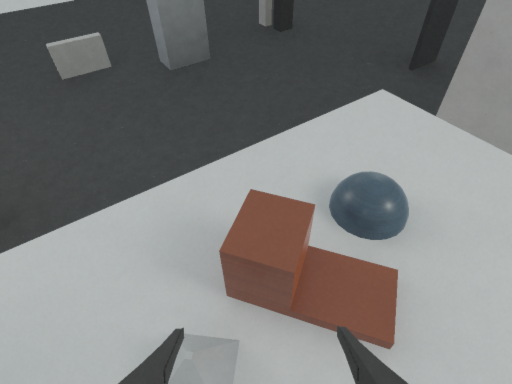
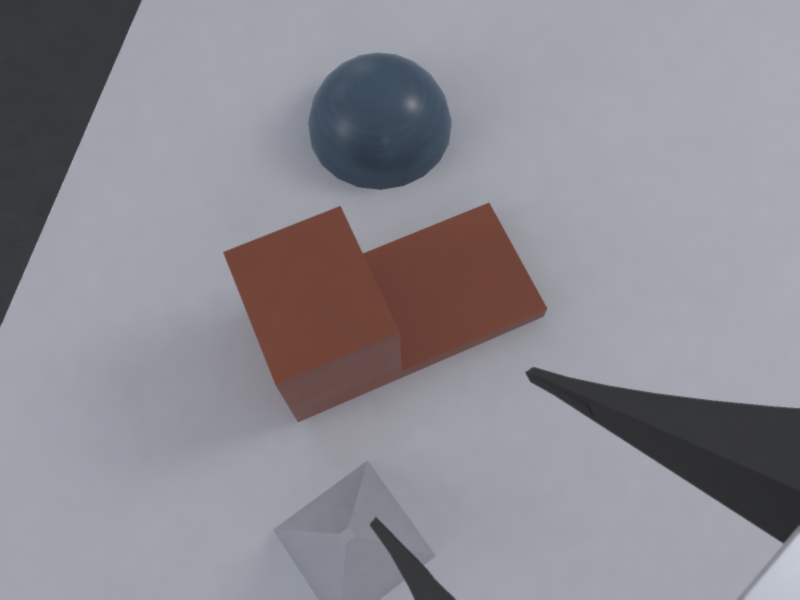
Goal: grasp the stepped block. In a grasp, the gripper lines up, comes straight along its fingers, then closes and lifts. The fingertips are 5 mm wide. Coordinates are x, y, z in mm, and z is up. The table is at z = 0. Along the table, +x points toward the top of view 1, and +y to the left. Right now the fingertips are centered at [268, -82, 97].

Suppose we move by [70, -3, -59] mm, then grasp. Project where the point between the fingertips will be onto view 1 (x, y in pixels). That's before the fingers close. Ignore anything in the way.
[264, 263]

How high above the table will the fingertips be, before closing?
37 mm

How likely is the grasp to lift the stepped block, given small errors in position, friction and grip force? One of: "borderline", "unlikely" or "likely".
likely

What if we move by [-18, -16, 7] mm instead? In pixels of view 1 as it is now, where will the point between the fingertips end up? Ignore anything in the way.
[303, 374]

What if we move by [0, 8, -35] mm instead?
[245, 359]

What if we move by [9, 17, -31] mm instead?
[227, 337]

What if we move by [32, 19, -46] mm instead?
[227, 307]

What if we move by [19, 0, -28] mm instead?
[260, 314]
